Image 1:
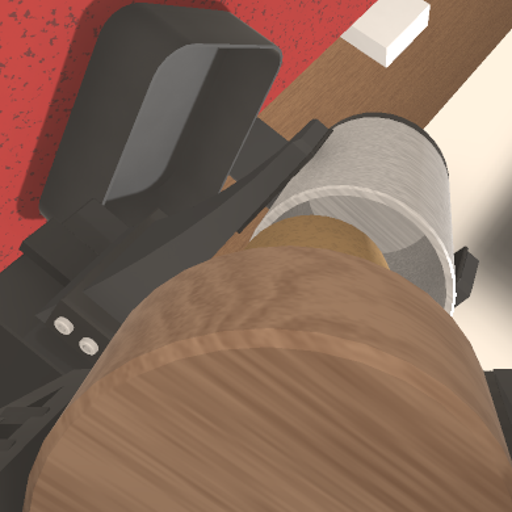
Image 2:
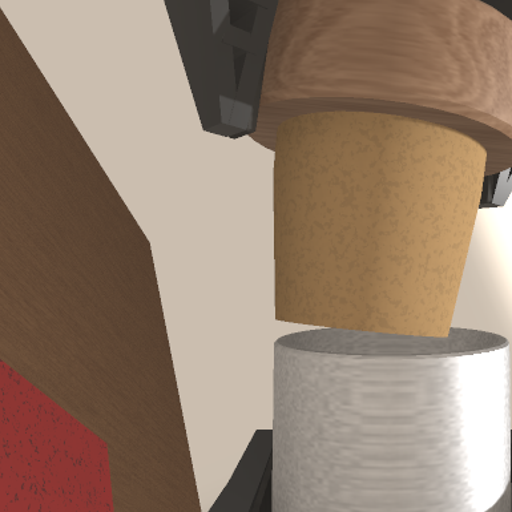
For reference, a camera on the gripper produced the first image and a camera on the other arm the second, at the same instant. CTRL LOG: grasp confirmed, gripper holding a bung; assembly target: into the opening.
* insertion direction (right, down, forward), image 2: [0.00, 1.00, -0.06]
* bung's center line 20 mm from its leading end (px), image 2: [376, 198]
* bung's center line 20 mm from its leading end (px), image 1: [300, 371]
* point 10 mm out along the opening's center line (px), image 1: [336, 323]
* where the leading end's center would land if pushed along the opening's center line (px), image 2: [362, 340]
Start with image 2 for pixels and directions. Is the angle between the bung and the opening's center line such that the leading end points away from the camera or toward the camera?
toward
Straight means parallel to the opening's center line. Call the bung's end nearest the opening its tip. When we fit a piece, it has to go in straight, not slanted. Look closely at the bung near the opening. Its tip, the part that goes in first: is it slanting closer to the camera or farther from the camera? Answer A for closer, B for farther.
A
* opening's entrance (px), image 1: [346, 287]
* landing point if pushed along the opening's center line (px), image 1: [315, 282]
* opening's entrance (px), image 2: [392, 337]
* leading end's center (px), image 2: [362, 327]
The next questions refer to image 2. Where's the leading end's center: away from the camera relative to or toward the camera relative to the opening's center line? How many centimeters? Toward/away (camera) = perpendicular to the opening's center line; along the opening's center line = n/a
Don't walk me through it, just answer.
0.28 cm toward
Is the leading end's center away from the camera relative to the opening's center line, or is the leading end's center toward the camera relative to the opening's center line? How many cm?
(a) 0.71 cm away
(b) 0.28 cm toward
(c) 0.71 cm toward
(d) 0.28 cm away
b
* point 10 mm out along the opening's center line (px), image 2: [392, 273]
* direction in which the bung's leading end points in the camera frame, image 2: [-0.10, 0.98, -0.15]
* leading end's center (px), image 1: [312, 288]
